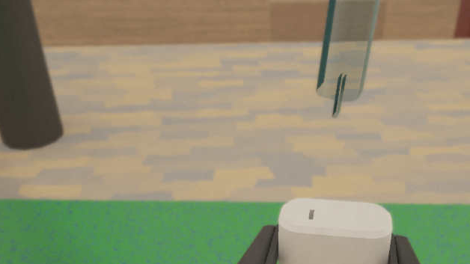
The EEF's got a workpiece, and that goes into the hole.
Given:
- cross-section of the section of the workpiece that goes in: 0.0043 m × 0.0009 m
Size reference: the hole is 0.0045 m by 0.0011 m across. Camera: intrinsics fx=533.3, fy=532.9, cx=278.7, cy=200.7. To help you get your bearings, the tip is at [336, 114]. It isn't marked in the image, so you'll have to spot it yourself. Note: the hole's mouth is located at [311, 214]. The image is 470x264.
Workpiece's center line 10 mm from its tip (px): [344, 64]
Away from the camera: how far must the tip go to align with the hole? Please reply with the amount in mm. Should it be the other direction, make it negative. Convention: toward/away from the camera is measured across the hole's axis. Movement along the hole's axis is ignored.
6.4
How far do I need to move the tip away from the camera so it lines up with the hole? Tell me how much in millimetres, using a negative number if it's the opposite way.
6.4
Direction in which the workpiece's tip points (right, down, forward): [-0.10, 0.86, 0.50]
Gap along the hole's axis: 26.8 mm
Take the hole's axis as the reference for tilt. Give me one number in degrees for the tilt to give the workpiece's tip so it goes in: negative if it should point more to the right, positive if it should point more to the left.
-5°
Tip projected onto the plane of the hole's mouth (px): [328, 230]
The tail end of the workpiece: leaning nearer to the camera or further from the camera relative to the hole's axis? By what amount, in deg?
0°
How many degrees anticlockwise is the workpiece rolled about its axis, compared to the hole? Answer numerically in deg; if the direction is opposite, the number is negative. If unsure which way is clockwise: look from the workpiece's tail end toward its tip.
-10
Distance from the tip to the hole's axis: 7.5 mm
